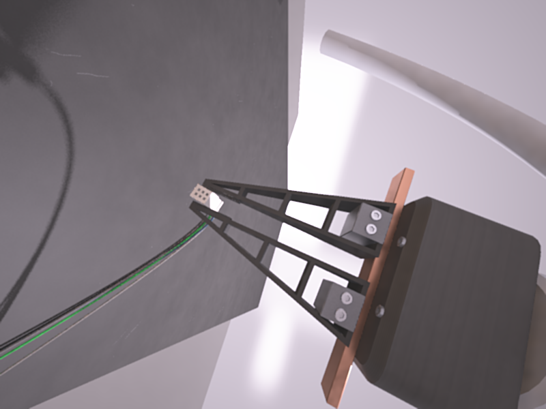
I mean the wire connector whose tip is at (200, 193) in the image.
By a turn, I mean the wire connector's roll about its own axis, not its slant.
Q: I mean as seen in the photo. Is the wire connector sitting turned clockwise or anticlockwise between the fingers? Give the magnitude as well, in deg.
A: 6° clockwise

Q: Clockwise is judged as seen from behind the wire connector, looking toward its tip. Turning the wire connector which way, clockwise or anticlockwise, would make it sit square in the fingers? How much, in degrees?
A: 6° clockwise
